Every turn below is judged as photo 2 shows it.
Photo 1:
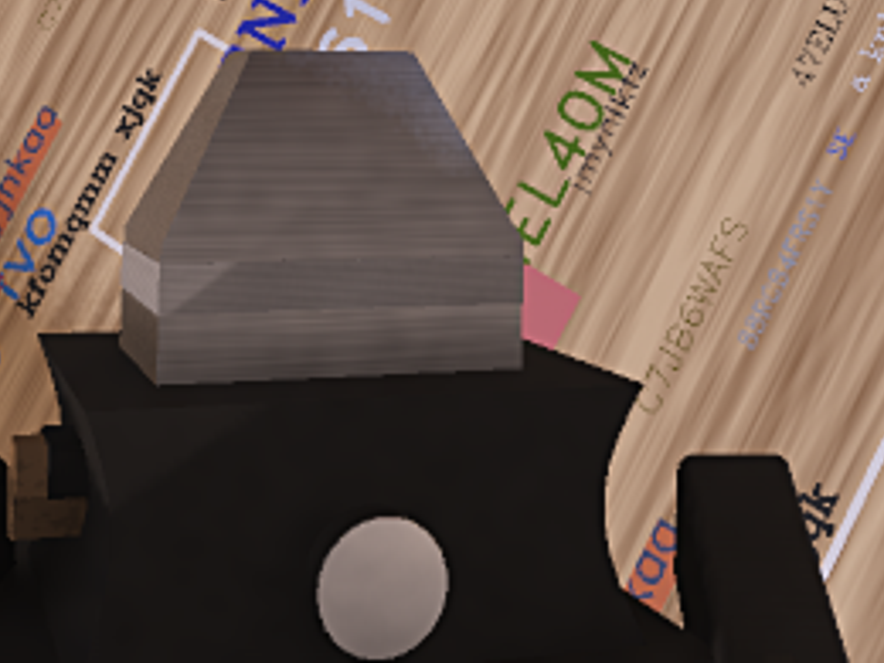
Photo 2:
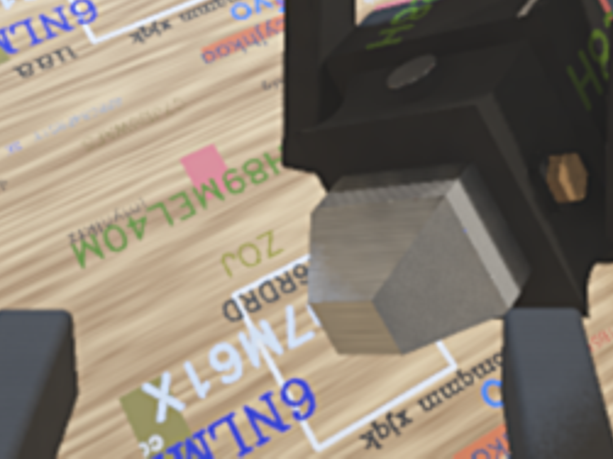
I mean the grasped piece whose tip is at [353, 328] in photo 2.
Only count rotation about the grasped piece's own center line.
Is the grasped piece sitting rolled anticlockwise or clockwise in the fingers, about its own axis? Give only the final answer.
Anticlockwise
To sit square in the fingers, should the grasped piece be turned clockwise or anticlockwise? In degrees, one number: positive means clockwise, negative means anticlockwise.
19
